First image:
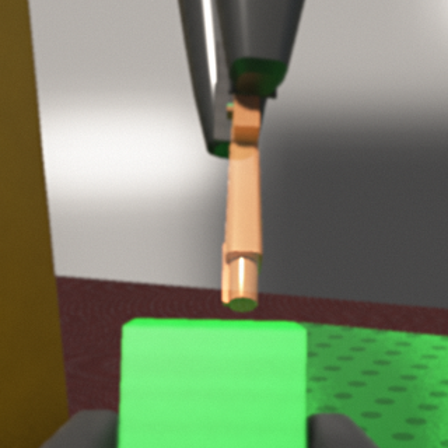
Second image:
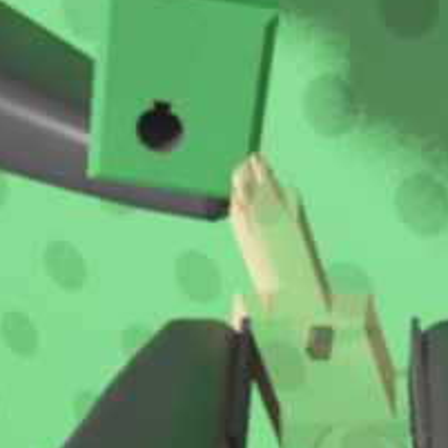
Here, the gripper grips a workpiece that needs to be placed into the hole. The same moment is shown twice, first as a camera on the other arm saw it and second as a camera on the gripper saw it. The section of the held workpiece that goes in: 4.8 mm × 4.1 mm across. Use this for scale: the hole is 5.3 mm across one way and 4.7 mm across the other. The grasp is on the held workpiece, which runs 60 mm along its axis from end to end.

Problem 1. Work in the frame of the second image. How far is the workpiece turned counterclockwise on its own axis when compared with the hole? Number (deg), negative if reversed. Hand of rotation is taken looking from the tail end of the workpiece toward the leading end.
2

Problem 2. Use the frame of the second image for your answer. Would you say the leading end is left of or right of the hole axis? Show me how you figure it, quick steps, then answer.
Leading end at (254, 176), hole at (160, 130)
Gap along the axis ≈ 7.2 mm
Pushed straight in, it lands at (257, 146)
Its miss has a component of 98.1 px right
Scale that way ≈ 9.84 px/mm
Offset = 98.1 / 9.84 = 10.0 mm
Final answer: Right
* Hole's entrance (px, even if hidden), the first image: (242, 335)
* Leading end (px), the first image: (242, 304)
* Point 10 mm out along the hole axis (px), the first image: (244, 257)
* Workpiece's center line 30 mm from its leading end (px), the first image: (244, 123)
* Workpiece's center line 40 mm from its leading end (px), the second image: (339, 414)
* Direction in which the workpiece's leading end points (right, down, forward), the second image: [-0.22, -0.61, 0.76]
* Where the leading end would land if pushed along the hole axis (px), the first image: (241, 356)

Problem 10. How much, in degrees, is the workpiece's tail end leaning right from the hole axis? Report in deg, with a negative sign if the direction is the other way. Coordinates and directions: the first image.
0
